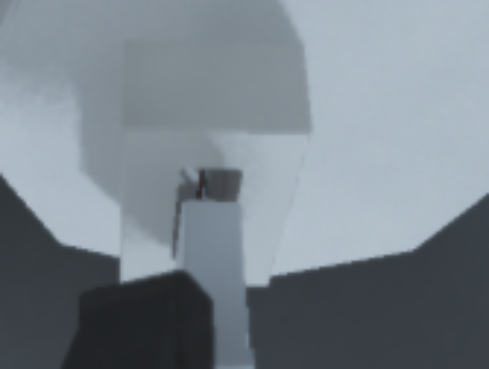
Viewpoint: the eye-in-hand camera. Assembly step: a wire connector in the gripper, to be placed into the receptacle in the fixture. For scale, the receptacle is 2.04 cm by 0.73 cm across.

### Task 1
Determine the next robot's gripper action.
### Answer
It's lined up and straight, so push it straight in.

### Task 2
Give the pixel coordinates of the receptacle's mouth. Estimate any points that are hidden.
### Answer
(204, 217)

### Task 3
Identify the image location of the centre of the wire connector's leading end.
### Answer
(204, 246)

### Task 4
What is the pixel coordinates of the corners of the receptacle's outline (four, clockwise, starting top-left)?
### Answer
(179, 167), (244, 168), (225, 261), (170, 260)

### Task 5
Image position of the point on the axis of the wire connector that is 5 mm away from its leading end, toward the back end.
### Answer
(205, 282)

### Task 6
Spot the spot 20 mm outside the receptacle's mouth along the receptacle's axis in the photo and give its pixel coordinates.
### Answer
(209, 366)

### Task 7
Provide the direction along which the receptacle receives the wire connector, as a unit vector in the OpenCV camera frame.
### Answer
[-0.01, -0.88, 0.47]

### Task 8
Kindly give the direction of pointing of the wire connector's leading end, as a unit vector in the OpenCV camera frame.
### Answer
[-0.01, -0.88, 0.48]

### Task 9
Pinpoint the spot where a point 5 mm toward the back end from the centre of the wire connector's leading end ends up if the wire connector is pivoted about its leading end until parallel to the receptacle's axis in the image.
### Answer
(205, 282)

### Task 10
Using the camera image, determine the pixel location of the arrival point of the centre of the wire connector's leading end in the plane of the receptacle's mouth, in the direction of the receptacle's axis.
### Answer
(203, 218)

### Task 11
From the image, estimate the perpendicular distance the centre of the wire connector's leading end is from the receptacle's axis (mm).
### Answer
0.1 mm
